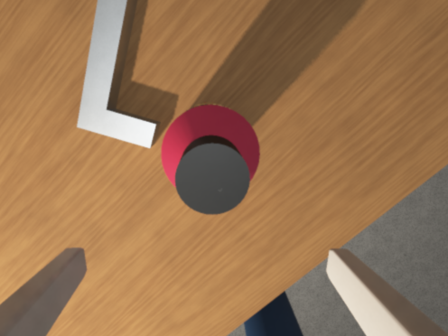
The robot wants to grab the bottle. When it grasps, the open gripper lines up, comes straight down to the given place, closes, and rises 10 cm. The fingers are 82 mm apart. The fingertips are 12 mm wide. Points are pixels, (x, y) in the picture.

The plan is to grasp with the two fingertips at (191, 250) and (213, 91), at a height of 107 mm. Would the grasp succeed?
Yes.
